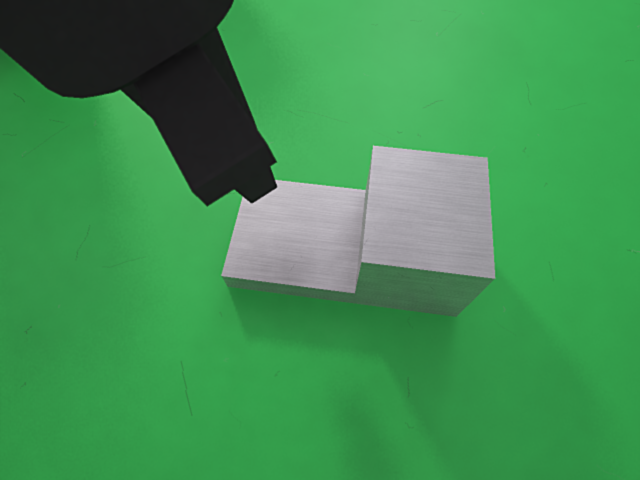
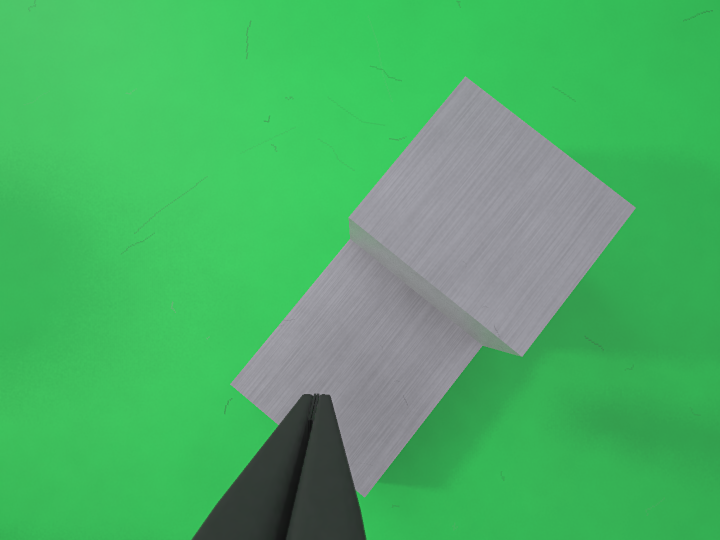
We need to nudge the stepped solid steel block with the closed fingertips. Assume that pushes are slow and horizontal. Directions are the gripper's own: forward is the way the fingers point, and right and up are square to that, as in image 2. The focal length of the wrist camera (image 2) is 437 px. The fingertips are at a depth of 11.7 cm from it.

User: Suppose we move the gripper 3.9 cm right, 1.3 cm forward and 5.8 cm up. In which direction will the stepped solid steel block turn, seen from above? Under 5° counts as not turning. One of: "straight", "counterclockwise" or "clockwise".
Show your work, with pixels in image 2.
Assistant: The push goes from (316, 416) to (459, 199).
In image 2, it goes mostly up.
The center of mass is at (437, 267). Projected to the push's height, it's at (452, 258).
The push's line passes left of the center of mass.
Pushing up, left of the center of mass, turns it clockwise.
Answer: clockwise
